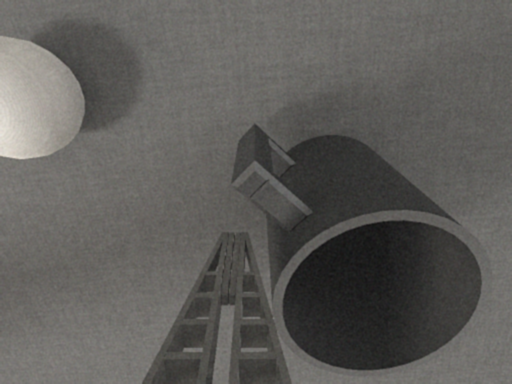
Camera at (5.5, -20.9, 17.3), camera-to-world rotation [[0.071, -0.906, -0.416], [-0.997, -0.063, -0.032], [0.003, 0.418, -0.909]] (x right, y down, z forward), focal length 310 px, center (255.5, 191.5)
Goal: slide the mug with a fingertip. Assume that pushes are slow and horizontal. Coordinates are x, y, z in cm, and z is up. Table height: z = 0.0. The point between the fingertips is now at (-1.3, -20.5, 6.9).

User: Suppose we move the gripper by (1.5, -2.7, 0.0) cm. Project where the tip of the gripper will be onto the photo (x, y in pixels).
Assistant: (309, 208)

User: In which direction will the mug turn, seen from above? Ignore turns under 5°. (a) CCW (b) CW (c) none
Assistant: b
